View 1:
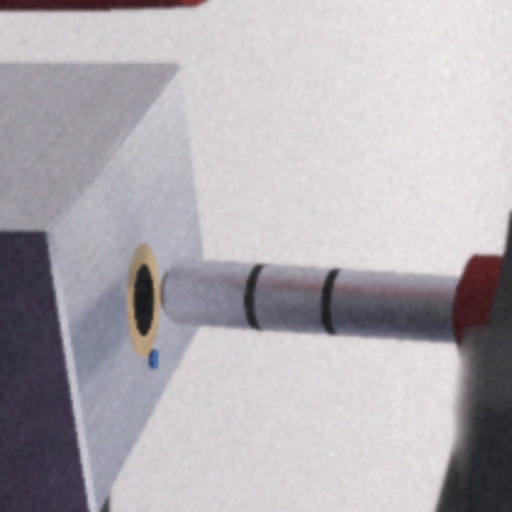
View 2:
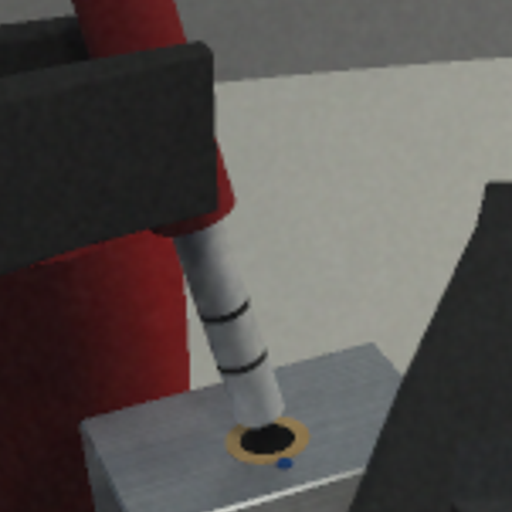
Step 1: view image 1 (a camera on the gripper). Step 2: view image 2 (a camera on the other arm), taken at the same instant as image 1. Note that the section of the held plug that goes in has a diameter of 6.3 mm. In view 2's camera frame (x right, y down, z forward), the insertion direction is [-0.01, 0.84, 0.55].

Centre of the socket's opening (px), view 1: (143, 300)
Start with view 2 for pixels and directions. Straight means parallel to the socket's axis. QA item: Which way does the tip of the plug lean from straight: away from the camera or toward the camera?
The tip leans 2° away from the camera.
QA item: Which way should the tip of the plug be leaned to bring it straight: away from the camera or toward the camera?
The tip should be leaned 2° toward the camera.
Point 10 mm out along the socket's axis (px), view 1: (247, 300)
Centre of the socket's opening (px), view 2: (267, 439)
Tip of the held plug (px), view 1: (170, 290)
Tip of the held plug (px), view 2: (262, 417)
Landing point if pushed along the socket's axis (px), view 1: (142, 290)
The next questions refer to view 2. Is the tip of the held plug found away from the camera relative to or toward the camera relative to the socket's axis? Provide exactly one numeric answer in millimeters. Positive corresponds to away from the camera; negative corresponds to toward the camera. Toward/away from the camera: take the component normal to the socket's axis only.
+1
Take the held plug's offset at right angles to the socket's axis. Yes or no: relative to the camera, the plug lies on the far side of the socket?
Yes
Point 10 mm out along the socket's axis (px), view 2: (259, 371)
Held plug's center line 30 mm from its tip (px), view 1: (473, 311)
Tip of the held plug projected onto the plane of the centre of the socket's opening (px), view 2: (264, 435)
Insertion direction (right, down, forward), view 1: [-1.00, -0.01, 0.07]
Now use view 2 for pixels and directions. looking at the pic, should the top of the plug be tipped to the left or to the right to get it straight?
right
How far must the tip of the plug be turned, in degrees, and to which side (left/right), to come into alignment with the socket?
11 degrees, left
